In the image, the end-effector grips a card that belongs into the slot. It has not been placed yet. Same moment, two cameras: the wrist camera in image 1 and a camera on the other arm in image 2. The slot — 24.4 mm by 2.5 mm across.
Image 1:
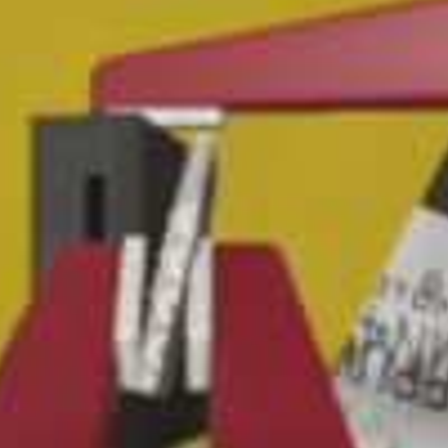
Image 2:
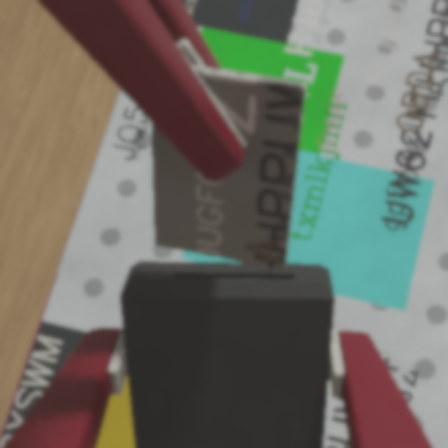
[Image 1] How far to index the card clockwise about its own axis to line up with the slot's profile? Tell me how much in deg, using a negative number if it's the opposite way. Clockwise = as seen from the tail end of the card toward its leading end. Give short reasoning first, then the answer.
Across its leading end, its midline runs from (174,288) to (193,293)
Matched to the slot, that would run from (174,290) to (193,290)
So it's rolled about 13° clockwise
So: -13

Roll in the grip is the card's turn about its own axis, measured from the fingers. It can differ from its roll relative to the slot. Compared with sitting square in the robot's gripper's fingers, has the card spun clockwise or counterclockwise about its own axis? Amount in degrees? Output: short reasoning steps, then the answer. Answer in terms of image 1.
Across its leading end, its midline runs from (174,288) to (193,293)
Square in the fingers, that would run from (174,290) to (193,290)
So it's rolled about 13° clockwise
So: 13 deg clockwise

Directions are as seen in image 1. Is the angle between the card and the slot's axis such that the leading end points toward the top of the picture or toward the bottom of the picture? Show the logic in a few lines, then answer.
Leading end at (183,290)
30 mm back along its center line: (174,264)
If it were straight, that would be at (129,283)
The difference has a component of 18.5 px toward the top of the picture
At about 10.76 px/mm, that's 18.5 / 10.76 = 1.7 mm
Its tail end leans asin(1.7 / 30) = 3° that way, so its leading end points toward the bottom of the picture
So: Down

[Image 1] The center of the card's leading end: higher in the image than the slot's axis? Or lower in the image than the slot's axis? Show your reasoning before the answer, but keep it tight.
Leading end at (183,290), slot at (96,277)
Gap along the axis ≈ 9.7 mm
Pushed straight in, it lands at (197,292)
Its miss has a component of 16.1 px toward the bottom of the picture
Scale that way ≈ 8.43 px/mm
Offset = 16.1 / 8.43 = 1.9 mm
So: Lower

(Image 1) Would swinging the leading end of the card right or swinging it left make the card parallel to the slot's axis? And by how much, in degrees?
8 deg right

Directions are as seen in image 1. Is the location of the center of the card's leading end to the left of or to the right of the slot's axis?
Right

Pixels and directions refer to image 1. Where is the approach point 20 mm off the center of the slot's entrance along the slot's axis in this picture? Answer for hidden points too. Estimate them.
(53,270)

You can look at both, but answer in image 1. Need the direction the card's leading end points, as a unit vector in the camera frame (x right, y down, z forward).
[-0.02, 0.10, 1.00]

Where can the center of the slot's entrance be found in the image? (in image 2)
(234,275)

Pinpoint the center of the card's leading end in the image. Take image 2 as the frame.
(220,255)

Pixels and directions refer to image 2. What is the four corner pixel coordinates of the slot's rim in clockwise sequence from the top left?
(173,272), (294,273), (295,279), (172,277)

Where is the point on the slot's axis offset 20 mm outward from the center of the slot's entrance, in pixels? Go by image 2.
(233,177)

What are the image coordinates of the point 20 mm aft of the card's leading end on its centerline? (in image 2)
(224,148)

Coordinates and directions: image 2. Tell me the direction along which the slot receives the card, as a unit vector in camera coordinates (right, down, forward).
[-0.01, 0.85, 0.53]

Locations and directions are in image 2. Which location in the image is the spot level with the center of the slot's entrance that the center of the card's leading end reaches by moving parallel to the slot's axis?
(221,303)
